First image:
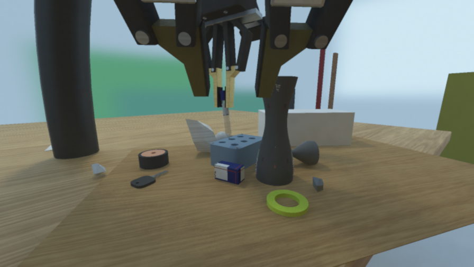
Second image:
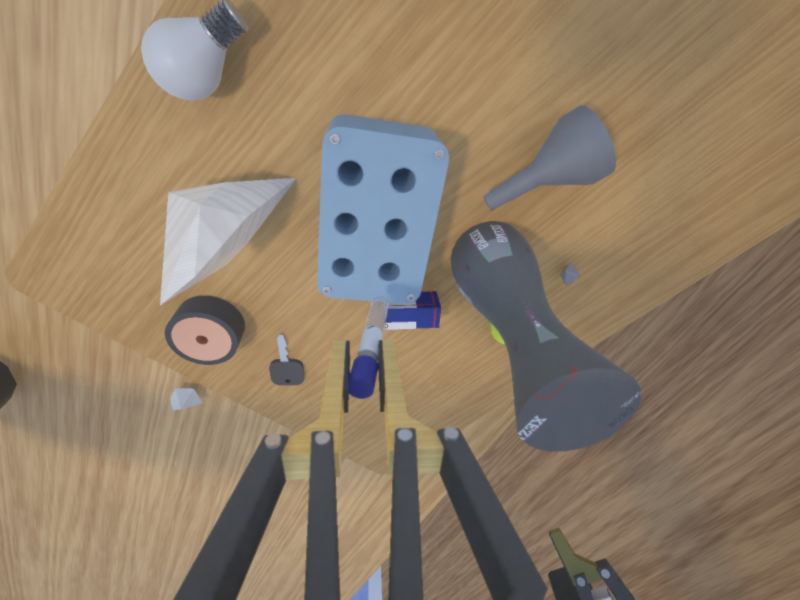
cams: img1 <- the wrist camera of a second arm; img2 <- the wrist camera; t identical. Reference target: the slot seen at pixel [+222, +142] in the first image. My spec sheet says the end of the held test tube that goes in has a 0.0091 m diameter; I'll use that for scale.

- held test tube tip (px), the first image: (229, 138)
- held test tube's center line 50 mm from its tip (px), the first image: (225, 105)
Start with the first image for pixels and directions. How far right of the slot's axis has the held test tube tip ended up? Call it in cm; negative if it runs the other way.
1.1
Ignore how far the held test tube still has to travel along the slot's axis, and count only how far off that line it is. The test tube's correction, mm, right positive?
-11 mm
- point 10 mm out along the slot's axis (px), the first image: (222, 136)
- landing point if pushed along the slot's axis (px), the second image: (380, 286)
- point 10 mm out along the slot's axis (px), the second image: (342, 277)
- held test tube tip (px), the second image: (381, 296)
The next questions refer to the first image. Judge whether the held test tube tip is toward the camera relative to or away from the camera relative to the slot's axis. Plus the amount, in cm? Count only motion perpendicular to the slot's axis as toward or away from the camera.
toward, 2.2 cm
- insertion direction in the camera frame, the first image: [0.01, 0.98, 0.21]
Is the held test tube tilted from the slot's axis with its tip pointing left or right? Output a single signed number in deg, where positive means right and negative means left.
5.6
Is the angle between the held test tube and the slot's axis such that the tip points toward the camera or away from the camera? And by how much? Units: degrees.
toward, 7.6 degrees
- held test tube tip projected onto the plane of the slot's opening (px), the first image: (229, 145)
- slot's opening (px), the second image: (343, 268)
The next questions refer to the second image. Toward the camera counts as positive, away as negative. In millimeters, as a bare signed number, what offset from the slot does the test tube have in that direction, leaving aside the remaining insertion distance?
-12
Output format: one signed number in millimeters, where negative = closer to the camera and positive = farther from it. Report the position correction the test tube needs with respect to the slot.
-12
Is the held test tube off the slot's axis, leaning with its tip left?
no
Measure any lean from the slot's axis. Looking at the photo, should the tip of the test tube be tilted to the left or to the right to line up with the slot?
To the left.
